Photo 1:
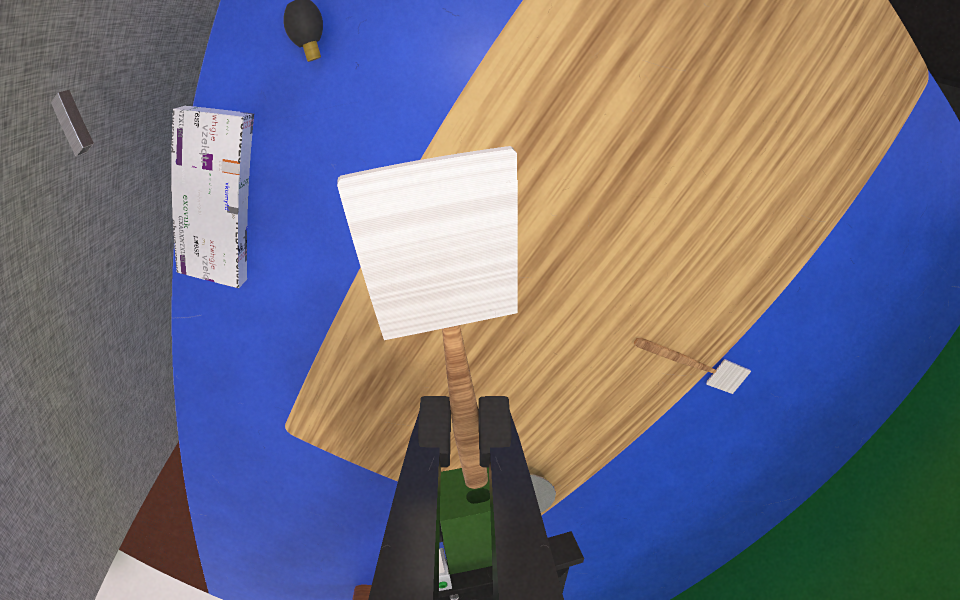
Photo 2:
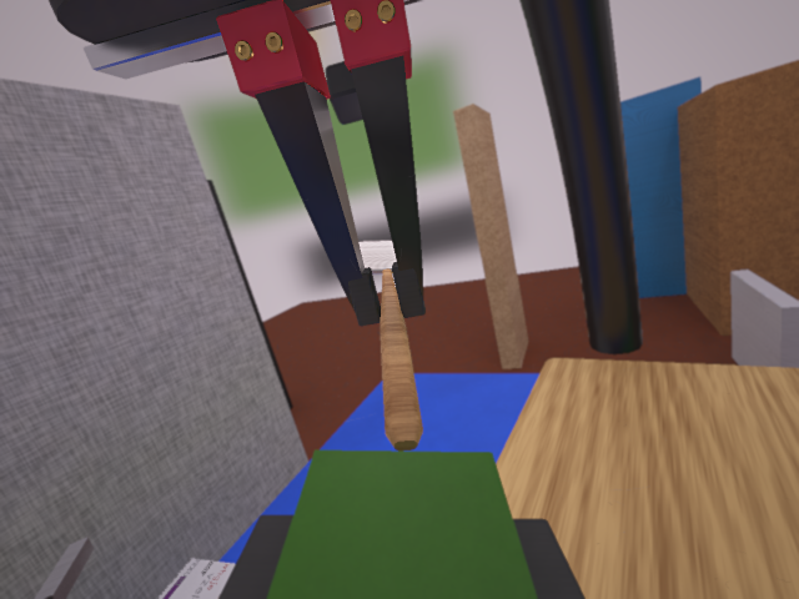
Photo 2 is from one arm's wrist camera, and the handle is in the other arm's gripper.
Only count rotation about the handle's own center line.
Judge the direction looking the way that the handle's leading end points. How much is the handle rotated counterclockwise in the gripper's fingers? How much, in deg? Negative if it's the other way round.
11.6
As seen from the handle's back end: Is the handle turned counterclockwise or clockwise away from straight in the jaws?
Counterclockwise
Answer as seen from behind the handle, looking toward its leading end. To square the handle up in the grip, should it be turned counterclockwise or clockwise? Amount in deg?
Clockwise, 11.6°
